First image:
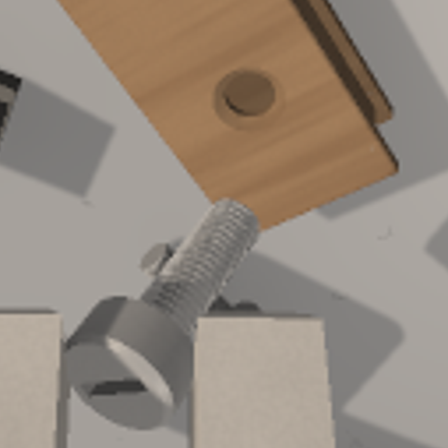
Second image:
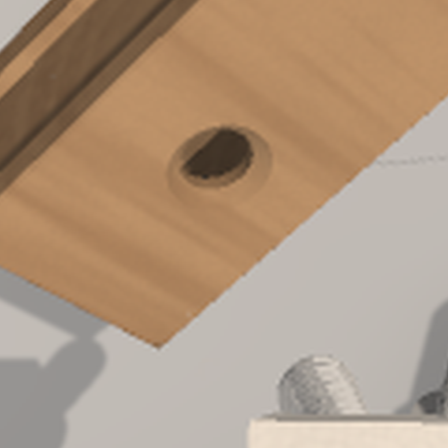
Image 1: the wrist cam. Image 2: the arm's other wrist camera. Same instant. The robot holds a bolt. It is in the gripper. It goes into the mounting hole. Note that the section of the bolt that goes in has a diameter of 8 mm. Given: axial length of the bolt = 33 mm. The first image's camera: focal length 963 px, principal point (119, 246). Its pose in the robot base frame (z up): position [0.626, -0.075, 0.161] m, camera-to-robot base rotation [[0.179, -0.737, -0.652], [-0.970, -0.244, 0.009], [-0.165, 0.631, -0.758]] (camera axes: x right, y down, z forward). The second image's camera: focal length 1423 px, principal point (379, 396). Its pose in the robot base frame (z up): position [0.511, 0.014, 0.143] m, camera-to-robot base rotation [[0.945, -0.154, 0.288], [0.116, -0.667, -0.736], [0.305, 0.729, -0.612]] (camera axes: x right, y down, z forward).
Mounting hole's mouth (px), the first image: (249, 100)
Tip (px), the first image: (235, 221)
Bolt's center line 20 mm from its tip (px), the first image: (166, 315)
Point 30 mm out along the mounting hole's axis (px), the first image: (235, 209)
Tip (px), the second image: (316, 390)
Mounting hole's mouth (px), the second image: (220, 169)
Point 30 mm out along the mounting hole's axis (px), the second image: (292, 361)
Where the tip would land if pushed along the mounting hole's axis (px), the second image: (231, 167)
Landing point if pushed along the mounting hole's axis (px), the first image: (250, 93)
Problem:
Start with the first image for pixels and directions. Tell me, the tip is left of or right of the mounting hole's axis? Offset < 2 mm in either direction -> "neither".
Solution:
neither
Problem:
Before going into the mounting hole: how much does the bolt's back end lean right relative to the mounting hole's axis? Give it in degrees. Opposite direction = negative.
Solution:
-20.6
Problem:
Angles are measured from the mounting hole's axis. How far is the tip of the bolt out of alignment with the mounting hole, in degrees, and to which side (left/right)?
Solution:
20.6 degrees, right
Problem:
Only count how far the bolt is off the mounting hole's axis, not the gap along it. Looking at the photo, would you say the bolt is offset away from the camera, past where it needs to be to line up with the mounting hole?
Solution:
No
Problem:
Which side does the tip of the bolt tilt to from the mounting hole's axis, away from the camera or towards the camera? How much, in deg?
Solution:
4.4° towards
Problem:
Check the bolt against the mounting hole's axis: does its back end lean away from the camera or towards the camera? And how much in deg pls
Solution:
4.4° away
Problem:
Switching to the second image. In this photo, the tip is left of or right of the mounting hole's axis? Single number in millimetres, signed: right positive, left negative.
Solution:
1.3
